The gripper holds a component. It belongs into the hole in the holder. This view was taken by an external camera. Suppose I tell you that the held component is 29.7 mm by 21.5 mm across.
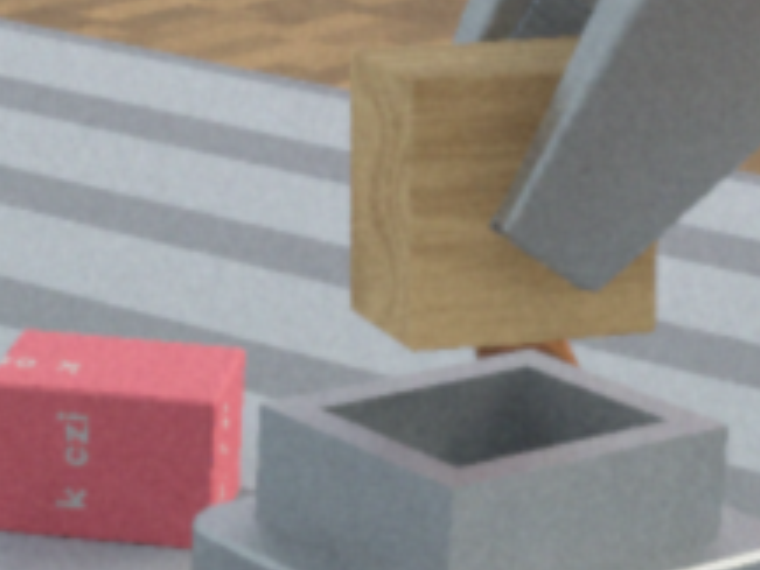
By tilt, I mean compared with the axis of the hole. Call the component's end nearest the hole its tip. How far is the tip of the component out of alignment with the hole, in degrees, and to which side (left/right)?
3.0 degrees, right

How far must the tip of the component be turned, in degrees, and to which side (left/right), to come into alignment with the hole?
3.0 degrees, left

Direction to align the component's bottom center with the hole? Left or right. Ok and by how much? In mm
0 mm

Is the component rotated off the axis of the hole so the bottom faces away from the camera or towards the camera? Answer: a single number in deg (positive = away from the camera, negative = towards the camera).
-2.7

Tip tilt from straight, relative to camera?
2.7° toward the camera.

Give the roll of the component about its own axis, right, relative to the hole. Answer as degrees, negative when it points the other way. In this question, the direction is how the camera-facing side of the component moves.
-20.7

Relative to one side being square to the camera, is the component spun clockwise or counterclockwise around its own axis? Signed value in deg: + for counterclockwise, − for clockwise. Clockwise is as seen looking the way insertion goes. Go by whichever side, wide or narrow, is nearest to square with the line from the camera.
21.3
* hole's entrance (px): [494, 414]
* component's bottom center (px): [500, 321]
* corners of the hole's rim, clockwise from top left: [318, 408], [527, 365], [669, 420], [457, 468]
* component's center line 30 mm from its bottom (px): [503, 67]
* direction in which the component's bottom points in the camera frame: [0.01, 0.97, 0.23]
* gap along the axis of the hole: 11 mm
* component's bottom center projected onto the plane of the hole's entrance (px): [494, 412]
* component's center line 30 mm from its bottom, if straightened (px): [516, 70]
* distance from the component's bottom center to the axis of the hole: 1 mm
